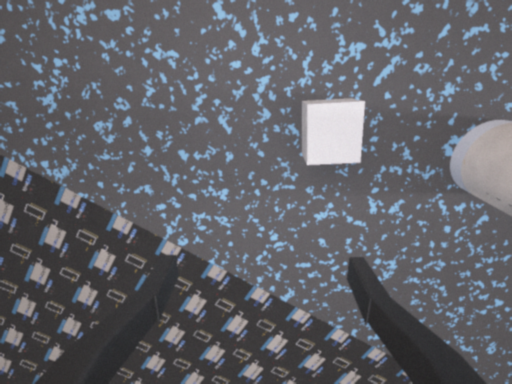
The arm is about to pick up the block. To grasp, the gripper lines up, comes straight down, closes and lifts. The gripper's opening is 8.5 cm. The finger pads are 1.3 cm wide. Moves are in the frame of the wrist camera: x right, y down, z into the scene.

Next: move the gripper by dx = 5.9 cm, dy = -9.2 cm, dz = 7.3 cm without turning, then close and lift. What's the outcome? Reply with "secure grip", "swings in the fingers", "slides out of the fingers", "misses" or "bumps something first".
secure grip

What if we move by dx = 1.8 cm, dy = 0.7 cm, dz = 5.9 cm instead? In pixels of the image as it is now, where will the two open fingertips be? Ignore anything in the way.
(225, 254) and (347, 255)

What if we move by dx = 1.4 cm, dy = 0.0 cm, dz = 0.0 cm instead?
(205, 265) and (376, 267)
